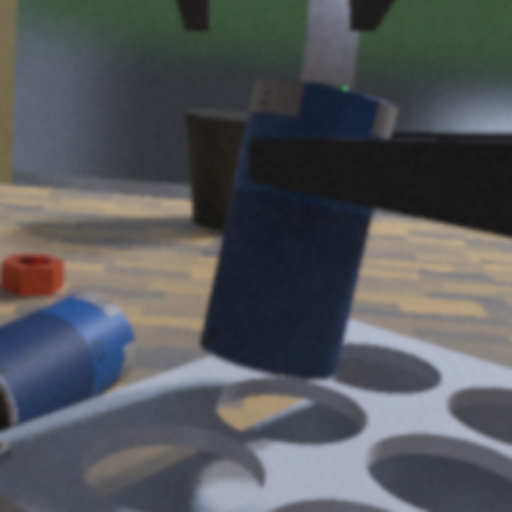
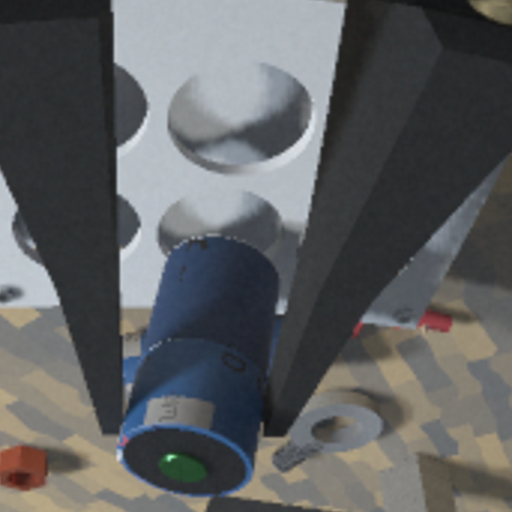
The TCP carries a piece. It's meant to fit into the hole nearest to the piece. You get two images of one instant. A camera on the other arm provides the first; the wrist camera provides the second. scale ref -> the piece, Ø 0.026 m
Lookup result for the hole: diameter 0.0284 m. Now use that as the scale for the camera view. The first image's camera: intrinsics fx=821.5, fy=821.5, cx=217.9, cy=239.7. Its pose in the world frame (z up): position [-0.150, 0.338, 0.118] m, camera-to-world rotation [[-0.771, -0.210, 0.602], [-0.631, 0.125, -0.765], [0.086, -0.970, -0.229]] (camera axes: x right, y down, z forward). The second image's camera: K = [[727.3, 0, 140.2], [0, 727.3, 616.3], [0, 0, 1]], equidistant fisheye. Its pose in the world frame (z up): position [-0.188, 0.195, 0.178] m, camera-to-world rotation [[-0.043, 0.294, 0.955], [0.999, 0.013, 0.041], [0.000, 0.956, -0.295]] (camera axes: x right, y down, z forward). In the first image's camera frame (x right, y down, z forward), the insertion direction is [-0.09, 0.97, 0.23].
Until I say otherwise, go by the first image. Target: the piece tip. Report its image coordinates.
(266,360)

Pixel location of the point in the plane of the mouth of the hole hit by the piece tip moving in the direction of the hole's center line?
(262,398)

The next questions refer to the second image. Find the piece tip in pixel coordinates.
(221,277)

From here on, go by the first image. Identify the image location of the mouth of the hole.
(290,408)

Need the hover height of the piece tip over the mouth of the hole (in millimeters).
7.7

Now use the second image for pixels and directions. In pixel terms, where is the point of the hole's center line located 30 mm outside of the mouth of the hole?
(230,336)

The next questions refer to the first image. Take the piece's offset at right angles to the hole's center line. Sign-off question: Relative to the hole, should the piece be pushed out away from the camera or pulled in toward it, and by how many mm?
In toward the camera, 2.8 mm

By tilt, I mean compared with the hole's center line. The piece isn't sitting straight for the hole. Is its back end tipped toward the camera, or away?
Away

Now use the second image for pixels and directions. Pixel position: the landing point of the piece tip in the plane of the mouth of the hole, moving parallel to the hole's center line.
(219,253)

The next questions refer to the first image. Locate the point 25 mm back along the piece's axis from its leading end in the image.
(296,228)

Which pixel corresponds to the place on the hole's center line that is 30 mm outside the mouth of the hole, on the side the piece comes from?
(308,250)

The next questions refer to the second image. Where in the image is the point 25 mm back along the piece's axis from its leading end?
(205,361)

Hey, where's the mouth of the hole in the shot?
(220,235)

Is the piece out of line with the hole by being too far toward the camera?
No

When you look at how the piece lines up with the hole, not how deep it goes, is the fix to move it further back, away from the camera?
No

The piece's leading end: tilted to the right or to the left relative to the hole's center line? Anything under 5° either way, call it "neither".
Right
